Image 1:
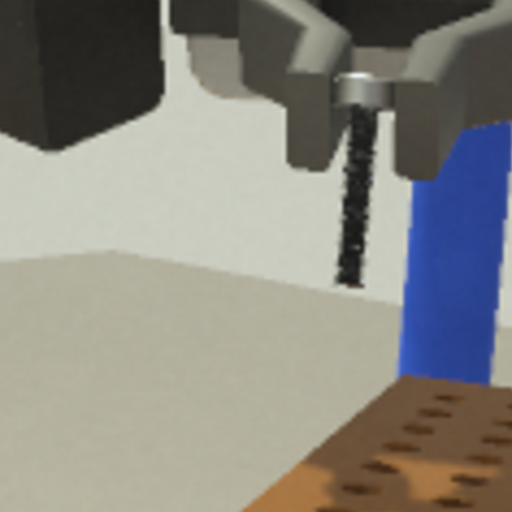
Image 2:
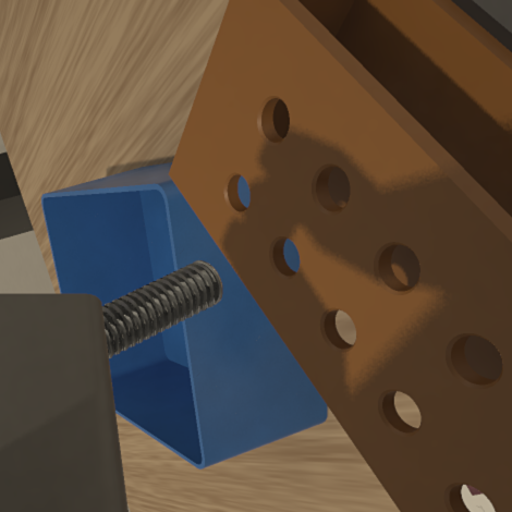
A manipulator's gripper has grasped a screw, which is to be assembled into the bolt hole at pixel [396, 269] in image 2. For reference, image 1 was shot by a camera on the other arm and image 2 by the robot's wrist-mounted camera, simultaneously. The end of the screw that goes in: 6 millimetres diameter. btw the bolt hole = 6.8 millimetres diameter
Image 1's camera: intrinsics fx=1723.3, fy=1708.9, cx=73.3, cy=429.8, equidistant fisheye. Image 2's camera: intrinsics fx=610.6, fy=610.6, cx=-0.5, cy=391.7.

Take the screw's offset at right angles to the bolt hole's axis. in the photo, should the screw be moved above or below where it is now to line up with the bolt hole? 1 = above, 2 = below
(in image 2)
2

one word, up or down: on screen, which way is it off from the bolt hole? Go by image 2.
up

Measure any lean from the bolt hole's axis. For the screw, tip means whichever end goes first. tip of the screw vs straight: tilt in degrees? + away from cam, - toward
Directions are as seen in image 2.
+5°

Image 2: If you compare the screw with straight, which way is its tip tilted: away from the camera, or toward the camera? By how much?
Away from the camera, 5 degrees

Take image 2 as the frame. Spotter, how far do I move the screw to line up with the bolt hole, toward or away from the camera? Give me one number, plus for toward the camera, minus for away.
-6.1 mm

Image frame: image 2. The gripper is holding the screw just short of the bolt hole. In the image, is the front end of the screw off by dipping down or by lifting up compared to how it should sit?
up

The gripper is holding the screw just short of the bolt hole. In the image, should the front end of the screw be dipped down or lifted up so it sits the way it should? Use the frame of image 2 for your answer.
down

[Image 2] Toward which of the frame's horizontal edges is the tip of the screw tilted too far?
Toward the top edge
